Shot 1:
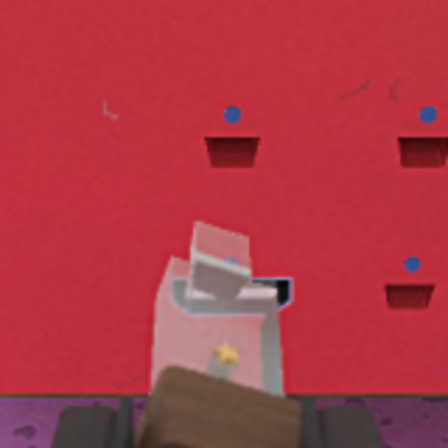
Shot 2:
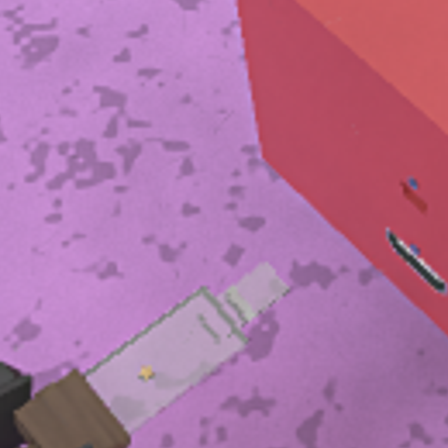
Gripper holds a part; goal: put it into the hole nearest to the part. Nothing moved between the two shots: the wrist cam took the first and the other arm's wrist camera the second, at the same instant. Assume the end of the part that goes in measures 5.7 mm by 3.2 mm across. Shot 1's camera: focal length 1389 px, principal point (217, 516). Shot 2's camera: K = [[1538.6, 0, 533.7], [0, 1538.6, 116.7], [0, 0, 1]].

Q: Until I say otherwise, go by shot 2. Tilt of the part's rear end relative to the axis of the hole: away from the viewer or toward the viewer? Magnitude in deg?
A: 0°

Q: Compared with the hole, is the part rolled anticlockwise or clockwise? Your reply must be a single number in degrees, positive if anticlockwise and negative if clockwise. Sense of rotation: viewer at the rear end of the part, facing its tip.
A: -20

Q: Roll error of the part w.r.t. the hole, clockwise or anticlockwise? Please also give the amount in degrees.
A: clockwise, 20°

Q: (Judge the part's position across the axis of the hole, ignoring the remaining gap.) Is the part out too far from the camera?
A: No

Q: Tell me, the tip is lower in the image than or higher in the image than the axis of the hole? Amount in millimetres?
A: higher, 3.0 mm

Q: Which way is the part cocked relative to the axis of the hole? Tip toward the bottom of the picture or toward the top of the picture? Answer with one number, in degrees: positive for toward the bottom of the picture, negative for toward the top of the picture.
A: 0

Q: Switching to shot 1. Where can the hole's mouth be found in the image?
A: (232, 152)

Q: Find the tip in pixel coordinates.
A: (216, 241)

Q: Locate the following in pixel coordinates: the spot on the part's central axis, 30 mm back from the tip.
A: (216, 424)

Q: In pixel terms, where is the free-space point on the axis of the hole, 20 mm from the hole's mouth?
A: (233, 240)

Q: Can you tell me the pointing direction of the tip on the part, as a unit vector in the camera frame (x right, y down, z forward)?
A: [0.00, -0.65, 0.76]

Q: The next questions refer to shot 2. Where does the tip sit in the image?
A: (276, 278)

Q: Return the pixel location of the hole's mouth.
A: (414, 199)

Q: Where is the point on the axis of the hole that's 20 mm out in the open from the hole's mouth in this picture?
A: (315, 274)

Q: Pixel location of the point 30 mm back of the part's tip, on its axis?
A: (107, 404)

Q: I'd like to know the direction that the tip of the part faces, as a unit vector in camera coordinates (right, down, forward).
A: [0.71, -0.54, 0.45]

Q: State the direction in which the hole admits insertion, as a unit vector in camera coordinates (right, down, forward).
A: [0.71, -0.54, 0.45]

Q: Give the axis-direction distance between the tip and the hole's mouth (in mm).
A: 25.6 mm

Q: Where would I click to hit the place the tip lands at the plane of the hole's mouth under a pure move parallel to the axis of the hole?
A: (406, 181)

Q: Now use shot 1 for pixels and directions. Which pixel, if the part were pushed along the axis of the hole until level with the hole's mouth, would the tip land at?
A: (216, 127)
